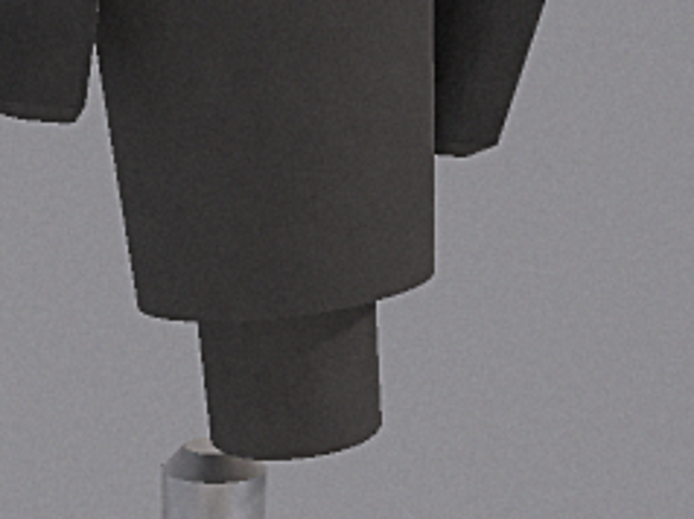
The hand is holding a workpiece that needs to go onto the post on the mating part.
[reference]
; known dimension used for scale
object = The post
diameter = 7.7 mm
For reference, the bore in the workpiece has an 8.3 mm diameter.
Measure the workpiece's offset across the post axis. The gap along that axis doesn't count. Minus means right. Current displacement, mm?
-5.7 mm
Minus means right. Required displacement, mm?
5.7 mm
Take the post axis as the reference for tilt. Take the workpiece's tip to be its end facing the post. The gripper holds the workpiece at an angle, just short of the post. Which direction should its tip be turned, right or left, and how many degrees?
Left, 7 degrees
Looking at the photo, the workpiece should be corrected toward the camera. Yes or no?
No
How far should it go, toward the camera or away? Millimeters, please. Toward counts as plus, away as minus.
-3.0 mm
